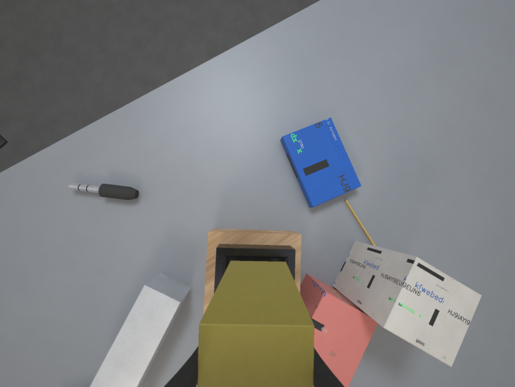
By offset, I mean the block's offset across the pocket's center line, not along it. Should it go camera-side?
No.
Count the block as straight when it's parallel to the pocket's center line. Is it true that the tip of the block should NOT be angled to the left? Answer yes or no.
no
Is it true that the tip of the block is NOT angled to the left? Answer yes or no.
yes
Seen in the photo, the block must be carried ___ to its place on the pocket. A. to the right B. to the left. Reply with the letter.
B
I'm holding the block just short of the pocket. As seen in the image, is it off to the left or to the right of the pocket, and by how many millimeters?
To the right, 2.0 mm
